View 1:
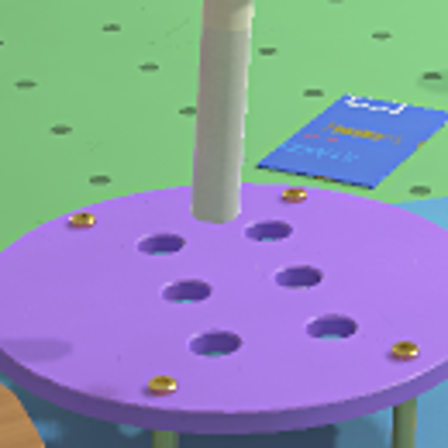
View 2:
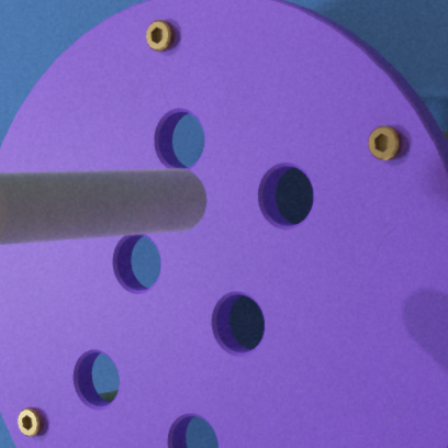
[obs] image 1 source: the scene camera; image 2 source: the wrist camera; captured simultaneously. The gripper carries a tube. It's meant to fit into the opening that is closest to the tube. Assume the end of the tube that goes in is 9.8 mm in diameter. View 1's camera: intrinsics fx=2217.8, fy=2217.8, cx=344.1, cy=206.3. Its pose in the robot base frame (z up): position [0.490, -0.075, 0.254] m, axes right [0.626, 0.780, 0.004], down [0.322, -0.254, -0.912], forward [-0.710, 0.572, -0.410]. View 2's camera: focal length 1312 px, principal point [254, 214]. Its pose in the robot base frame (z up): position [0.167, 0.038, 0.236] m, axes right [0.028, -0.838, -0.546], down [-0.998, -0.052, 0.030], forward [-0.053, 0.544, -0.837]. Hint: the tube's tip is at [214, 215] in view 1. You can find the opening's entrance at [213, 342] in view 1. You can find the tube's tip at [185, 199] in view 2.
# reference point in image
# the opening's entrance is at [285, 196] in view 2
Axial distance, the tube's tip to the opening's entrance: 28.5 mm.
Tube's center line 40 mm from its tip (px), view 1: [226, 23]
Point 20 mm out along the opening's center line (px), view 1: [211, 255]
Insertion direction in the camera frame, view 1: [0.00, 0.91, 0.41]
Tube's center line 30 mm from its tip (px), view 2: [39, 206]
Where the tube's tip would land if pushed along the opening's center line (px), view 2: [282, 196]
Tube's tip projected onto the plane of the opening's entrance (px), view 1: [216, 341]
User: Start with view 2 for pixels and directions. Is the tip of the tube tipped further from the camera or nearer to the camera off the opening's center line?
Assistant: Nearer
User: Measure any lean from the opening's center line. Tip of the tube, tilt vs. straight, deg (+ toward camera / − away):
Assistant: 7°
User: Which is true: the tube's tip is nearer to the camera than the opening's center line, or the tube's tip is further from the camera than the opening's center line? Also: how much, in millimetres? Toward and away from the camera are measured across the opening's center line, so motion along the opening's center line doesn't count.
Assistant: Further, 0.8 mm
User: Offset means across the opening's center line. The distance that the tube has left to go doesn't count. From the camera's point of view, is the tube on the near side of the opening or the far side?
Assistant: The far side.
